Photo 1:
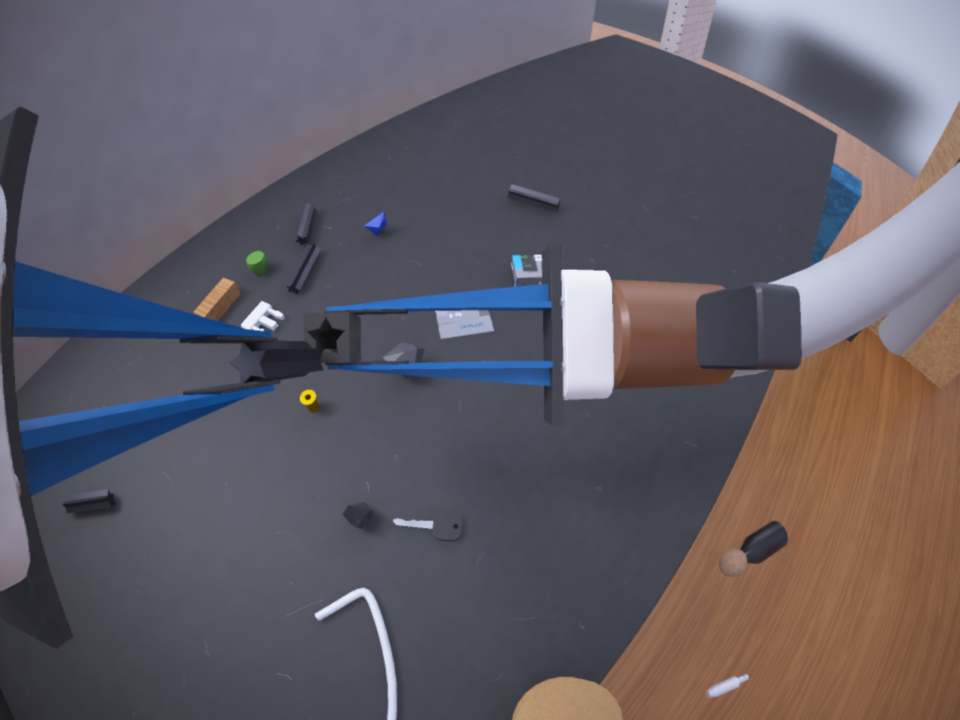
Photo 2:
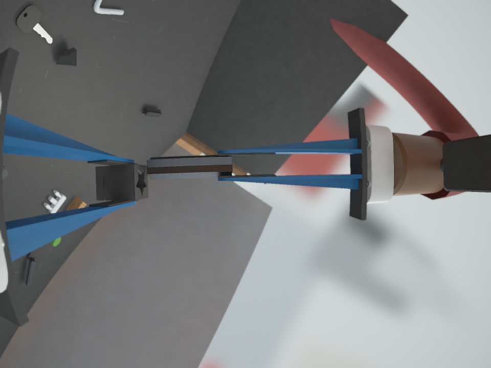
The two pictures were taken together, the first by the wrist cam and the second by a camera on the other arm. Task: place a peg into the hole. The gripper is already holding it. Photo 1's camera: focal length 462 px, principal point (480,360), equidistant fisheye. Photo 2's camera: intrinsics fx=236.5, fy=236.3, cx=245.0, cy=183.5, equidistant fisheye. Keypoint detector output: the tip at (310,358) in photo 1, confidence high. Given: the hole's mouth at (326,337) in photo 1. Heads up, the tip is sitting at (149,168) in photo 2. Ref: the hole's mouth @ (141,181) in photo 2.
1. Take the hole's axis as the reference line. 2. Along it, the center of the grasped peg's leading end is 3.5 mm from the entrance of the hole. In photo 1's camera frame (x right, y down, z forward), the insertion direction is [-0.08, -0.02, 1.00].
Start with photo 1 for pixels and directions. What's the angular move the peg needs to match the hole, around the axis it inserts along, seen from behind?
15 degrees clockwise

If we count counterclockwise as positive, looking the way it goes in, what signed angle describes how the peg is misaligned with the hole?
15°

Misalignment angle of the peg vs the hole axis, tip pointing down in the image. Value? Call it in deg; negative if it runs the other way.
0

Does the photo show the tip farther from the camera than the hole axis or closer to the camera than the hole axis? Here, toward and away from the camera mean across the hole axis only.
farther

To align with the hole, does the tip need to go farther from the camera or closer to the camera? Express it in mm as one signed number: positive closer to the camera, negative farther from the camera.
7.1

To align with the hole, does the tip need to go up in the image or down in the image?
up

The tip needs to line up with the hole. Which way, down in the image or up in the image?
up

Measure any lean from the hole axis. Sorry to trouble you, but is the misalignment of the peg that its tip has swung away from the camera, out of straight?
No

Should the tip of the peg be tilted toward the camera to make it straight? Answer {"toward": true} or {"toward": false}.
{"toward": false}
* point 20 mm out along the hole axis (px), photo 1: (315,336)
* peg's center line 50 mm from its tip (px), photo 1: (265,362)
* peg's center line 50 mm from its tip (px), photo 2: (213,165)
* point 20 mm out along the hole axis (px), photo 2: (166,181)
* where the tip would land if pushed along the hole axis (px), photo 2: (145,168)
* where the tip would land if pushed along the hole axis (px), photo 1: (312,358)

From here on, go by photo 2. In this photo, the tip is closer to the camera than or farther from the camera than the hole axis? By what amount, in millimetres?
farther, 7.6 mm

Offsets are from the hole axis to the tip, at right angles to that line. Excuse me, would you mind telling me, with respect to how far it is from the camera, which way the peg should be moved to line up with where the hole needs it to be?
Nearer the camera
